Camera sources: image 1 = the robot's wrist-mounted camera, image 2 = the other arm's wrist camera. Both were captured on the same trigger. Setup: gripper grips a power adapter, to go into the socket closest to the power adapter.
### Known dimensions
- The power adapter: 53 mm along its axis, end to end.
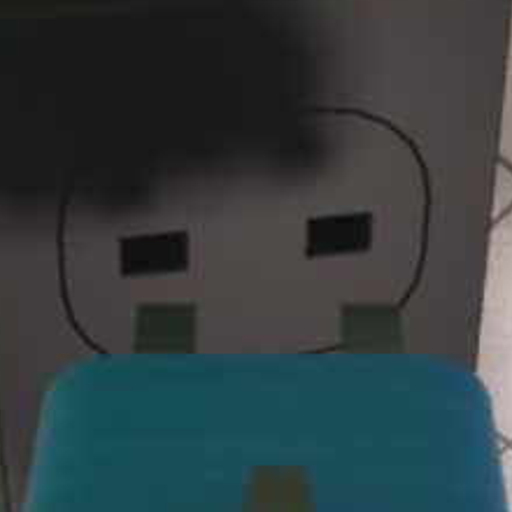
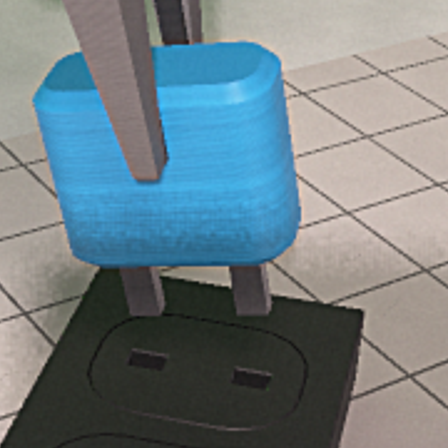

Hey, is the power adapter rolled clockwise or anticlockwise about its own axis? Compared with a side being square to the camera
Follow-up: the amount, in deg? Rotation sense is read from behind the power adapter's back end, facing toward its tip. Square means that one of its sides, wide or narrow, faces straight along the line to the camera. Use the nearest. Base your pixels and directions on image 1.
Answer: anticlockwise, 1 deg

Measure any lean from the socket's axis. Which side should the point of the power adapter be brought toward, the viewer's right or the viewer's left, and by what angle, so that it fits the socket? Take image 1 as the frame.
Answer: The viewer's left, 12°

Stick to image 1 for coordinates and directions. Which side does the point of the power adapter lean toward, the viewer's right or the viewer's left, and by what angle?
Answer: The viewer's right, 12°

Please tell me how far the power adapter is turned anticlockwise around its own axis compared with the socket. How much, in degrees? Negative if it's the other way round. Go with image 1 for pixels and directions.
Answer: 1

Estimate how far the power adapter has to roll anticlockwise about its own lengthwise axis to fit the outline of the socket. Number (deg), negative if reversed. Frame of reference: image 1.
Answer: -1

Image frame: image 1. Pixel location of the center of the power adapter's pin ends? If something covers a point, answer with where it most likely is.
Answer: [268, 315]

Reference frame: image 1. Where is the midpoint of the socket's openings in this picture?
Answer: [247, 244]

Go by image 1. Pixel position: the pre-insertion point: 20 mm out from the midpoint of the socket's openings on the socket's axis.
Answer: [281, 349]

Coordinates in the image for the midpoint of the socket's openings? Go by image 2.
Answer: [198, 368]

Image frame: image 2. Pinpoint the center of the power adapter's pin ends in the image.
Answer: [201, 311]

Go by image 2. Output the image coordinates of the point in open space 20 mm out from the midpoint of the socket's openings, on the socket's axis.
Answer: [203, 287]

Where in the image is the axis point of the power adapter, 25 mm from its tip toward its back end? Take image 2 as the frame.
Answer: [179, 203]

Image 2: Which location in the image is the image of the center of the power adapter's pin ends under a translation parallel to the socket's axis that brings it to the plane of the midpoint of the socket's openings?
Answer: [198, 367]

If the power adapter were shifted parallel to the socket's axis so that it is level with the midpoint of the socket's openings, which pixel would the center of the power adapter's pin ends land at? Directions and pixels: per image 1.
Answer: [245, 242]
